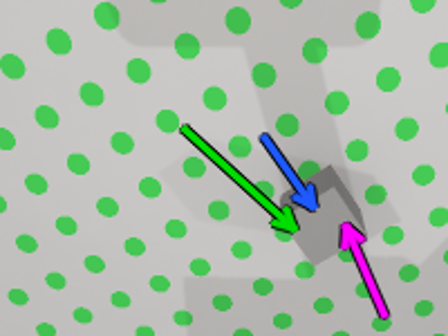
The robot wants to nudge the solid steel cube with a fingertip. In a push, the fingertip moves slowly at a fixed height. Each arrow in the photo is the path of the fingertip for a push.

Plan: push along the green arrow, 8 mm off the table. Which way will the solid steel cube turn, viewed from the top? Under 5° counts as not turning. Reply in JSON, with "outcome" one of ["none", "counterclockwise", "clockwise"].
{"outcome": "counterclockwise"}
